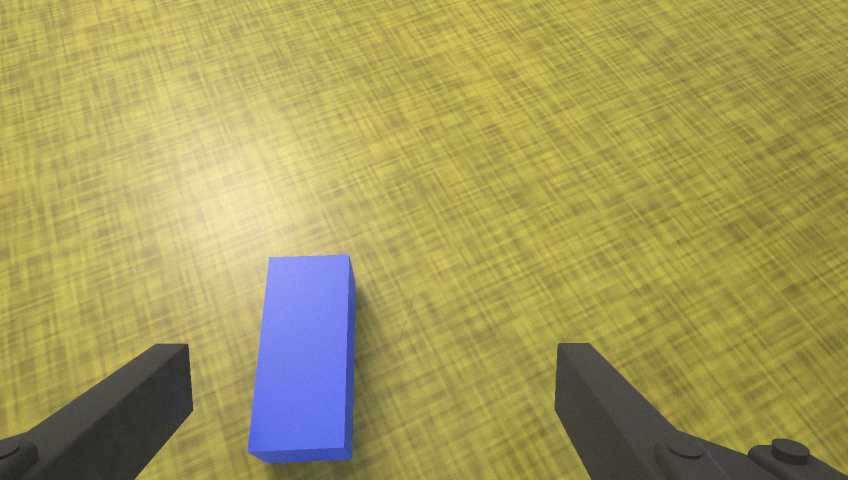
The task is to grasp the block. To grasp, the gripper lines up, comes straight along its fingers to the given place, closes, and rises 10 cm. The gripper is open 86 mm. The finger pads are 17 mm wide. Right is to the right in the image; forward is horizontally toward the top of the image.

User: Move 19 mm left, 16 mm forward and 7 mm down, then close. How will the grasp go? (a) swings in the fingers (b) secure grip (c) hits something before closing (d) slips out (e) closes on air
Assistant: e

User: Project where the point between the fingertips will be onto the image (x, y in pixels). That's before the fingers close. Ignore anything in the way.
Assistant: (305, 322)
